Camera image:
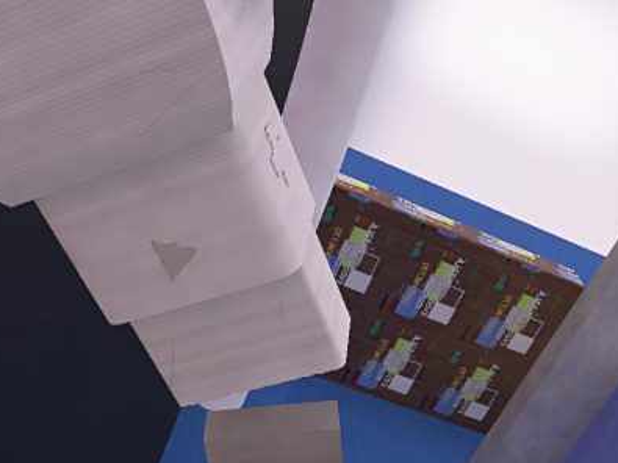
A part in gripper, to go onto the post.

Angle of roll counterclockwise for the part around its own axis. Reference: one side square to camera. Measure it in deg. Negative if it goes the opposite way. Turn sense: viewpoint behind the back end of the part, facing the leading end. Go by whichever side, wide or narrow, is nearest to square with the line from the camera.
-23

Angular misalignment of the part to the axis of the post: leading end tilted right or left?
Right

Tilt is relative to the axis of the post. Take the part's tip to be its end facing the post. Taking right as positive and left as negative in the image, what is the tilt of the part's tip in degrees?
16°

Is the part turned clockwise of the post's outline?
Yes.

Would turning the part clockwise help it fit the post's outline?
No.

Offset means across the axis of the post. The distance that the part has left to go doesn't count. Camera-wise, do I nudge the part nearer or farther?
nearer

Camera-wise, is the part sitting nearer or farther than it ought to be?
farther

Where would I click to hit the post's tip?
(271, 419)

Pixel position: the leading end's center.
(266, 362)

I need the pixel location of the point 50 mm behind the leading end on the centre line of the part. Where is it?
(102, 32)

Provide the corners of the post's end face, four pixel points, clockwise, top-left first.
(207, 411), (336, 400), (340, 429), (203, 440)

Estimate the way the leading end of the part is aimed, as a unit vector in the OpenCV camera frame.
[0.34, 0.77, 0.54]

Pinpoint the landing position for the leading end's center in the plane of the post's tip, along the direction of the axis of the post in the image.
(271, 400)

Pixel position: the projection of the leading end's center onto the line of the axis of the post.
(266, 381)
